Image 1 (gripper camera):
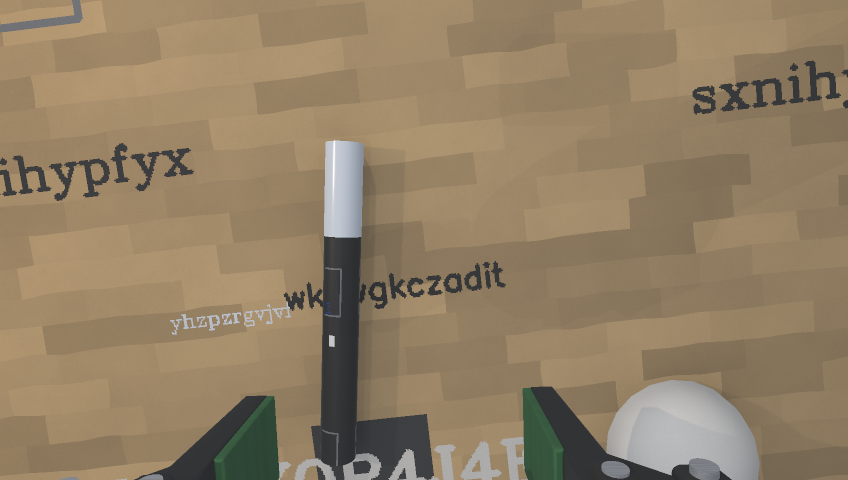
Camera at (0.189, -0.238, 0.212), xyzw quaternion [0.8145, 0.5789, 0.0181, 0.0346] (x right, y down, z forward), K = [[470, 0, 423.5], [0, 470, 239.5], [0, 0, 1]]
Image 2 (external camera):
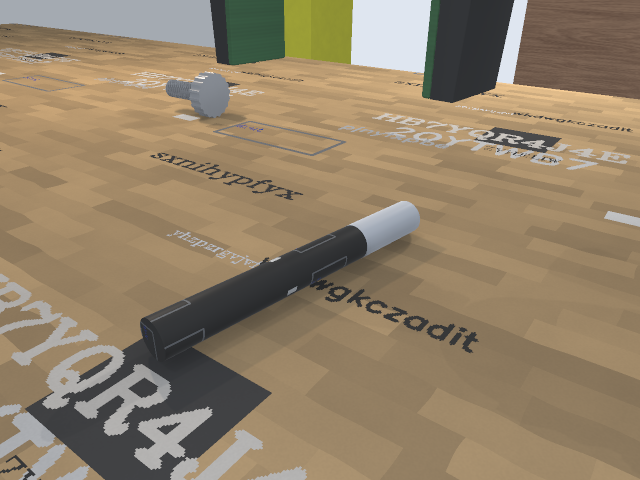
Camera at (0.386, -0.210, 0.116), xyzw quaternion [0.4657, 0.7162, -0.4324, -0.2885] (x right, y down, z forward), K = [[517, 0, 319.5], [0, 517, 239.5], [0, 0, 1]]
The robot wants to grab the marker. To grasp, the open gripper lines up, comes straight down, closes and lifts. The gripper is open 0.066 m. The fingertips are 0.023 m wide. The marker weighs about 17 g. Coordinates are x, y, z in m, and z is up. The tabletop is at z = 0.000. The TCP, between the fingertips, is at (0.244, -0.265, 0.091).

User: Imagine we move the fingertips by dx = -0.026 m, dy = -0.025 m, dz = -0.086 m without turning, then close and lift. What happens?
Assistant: It's held firmly, and lifts cleanly.

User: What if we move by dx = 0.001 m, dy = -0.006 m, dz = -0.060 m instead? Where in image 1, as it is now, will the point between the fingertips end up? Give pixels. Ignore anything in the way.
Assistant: (396, 365)

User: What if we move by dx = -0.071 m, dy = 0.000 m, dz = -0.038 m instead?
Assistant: (337, 187)

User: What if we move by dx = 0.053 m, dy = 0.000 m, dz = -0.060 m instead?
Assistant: (452, 479)

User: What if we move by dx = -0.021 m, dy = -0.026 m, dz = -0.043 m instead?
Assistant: (320, 342)

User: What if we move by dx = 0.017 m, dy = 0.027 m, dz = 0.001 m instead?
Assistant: (515, 459)
